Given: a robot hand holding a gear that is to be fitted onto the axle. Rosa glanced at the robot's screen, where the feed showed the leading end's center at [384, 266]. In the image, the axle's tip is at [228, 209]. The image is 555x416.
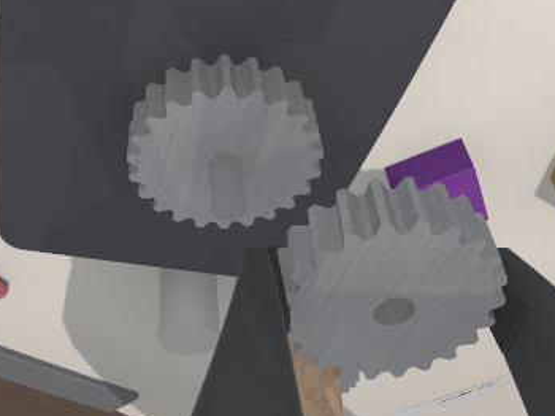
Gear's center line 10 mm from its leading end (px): [392, 300]
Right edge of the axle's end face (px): [247, 205]
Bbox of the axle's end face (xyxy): [210, 196, 247, 220]
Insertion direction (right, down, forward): [0.00, -0.79, 0.61]
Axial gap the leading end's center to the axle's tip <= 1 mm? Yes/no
No
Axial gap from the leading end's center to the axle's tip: 18 mm
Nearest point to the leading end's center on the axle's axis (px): [233, 273]
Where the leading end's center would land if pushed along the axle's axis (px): [369, 203]
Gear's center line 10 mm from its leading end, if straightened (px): [393, 305]
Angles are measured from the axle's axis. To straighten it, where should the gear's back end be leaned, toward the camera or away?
It should be leaned away from the camera.
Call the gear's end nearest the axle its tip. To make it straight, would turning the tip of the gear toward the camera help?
Yes
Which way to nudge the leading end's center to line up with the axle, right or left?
Left
